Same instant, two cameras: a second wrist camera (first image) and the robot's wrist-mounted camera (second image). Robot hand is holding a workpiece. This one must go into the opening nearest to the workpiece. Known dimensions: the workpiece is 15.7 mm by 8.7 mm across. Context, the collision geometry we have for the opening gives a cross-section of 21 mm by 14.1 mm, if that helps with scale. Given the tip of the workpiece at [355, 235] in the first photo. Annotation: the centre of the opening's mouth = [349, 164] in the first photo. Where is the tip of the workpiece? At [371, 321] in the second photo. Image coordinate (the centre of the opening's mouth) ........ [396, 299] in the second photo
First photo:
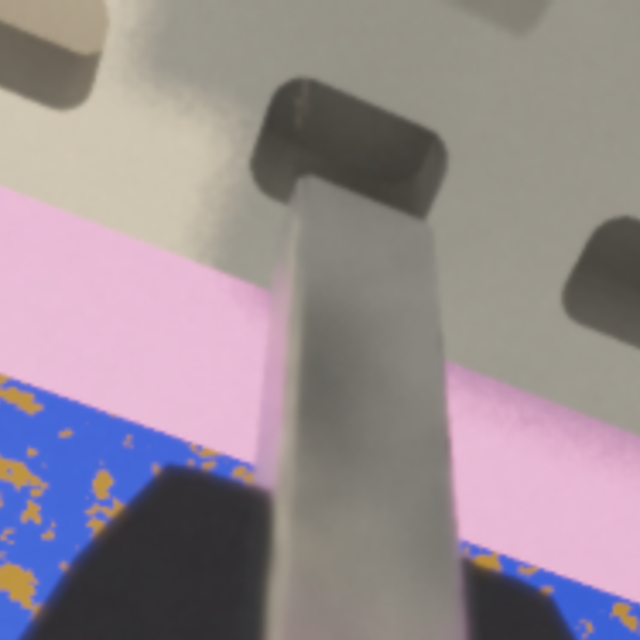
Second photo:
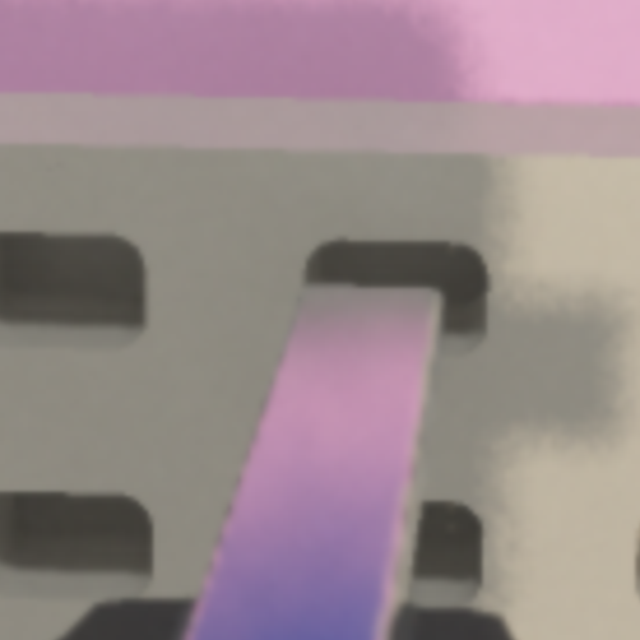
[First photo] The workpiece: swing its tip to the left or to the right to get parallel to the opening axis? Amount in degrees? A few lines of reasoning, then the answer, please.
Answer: Tip at [355, 235]
50 mm back along its center line: [353, 487]
If it were straight, that would be at [336, 500]
The difference has a component of 15.7 px to the right
At about 11.91 px/mm, that's 15.7 / 11.91 = 1.3 mm
Its back end leans asin(1.3 / 50) = 1° that way, so its tip points to the left
So: right, 1 degree
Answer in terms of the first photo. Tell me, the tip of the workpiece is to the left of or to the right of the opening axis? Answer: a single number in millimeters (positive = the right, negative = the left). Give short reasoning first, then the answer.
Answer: Tip at [355, 235], opening at [349, 164]
Gap along the axis ≈ 12.1 mm
Pushed straight in, it lands at [358, 187]
Its miss has a component of 11.0 px to the right
Scale that way ≈ 8.88 px/mm
Offset = 11.0 / 8.88 = 1.2 mm
So: 1.2
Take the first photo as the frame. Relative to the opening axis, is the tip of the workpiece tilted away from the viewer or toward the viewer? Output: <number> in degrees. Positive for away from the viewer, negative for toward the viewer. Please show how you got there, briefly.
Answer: Tip at [355, 235]
50 mm back along its center line: [353, 487]
If it were straight, that would be at [336, 500]
The difference has a component of 14.4 px toward the viewer
At about 10.13 px/mm, that's 14.4 / 10.13 = 1.4 mm
Its back end leans asin(1.4 / 50) = 2° that way, so its tip points away from the viewer
So: 2
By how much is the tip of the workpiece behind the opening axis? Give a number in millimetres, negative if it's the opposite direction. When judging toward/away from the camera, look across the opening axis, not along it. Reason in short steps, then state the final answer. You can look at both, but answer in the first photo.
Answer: The first photo: tip at [355, 235], opening at [349, 164]
The second photo: tip at [371, 321], opening at [396, 299]
Let g be the gap along the axis, d the offset away from the first photo's camera, and s the offset to the right in the first photo
s ≈ 1.2 mm
In the first photo it looks 6.9 mm out along the axis: 0.38 g + 0.92 d - 0.01 s = 6.9
In the second photo it looks 2.9 mm out along the axis: 0.36 g - 0.83 d + 0.42 s = 2.9
Solving: g = 12.3 mm, d = 2.4 mm
So: 2.4
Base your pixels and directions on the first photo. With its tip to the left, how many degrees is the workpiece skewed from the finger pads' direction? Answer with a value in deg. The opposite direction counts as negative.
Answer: 0
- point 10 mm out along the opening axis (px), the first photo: [345, 203]
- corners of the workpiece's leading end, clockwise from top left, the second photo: [305, 288], [437, 291], [437, 355], [305, 351]
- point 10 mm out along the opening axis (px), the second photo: [390, 331]
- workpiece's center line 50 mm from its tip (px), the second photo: [315, 558]
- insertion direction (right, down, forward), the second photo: [0.00, -0.26, 0.97]
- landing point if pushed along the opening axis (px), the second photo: [379, 282]
